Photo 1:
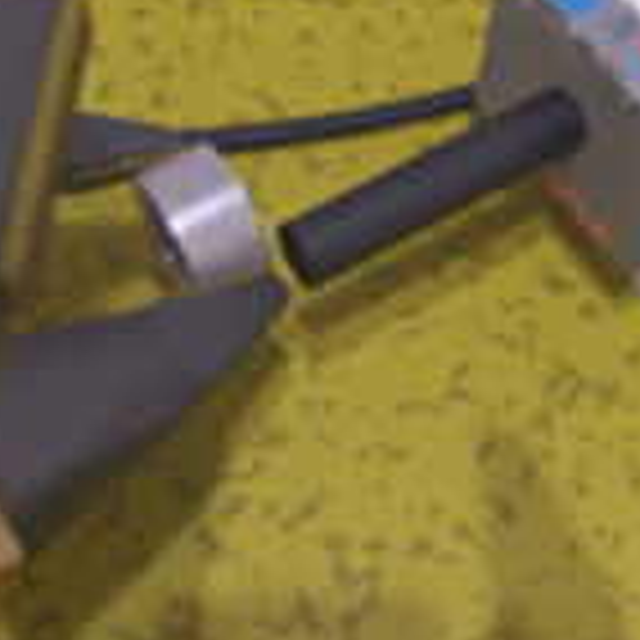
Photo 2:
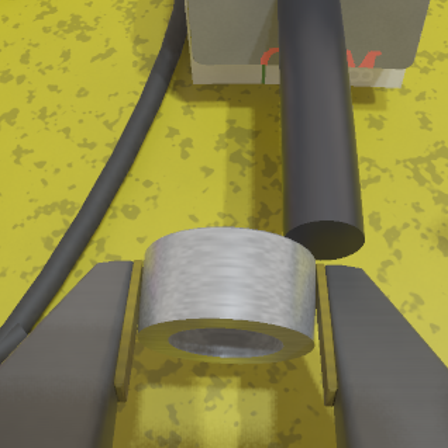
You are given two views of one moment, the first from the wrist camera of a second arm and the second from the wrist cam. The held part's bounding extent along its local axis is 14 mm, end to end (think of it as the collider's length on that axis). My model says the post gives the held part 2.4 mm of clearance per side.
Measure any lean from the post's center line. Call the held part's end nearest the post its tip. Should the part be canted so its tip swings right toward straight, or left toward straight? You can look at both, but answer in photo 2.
Left
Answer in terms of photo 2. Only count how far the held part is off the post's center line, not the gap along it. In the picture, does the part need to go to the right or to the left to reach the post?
It needs to go to the right.
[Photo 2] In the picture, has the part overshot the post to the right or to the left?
It has overshot to the left.
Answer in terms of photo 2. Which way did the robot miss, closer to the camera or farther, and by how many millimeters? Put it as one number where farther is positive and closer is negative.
+1 mm
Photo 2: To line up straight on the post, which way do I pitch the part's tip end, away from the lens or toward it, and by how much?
Away from the lens, 6°
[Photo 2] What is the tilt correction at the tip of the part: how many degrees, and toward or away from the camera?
6° away from the camera
